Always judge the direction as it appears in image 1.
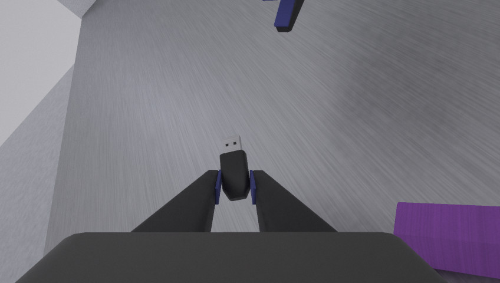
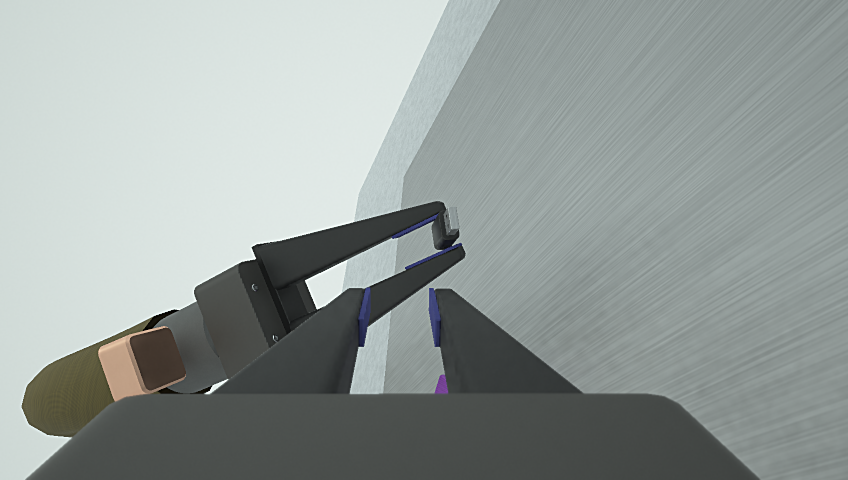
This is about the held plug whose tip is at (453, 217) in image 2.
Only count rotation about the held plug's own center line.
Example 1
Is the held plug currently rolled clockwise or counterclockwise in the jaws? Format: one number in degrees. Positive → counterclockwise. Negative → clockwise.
17
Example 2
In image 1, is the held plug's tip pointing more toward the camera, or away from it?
away
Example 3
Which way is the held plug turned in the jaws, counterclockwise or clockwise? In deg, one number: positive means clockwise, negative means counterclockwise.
-17
